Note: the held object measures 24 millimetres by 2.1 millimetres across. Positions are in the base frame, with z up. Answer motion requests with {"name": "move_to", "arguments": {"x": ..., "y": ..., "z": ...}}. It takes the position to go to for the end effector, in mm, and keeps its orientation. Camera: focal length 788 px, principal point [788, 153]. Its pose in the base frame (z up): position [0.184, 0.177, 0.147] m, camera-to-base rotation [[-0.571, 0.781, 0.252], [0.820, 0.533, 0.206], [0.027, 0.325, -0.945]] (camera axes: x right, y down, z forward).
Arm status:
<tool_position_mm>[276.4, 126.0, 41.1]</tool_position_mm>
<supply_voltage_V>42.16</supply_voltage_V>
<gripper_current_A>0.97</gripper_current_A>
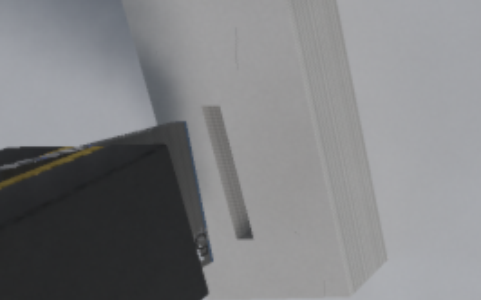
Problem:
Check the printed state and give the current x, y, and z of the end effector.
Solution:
[276.4, 126.0, 41.1]
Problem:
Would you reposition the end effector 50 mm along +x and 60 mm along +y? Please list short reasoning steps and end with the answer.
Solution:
Now at [276.4, 126.0, 41.1]
Move by [50.0, 60.0, 0.0]
x: 276.4 + 50.0 = 326.4
y: 126.0 + 60.0 = 186.0
z: 41.1 + 0.0 = 41.1
Answer: {"name": "move_to", "arguments": {"x": 326.4, "y": 186.0, "z": 41.1}}
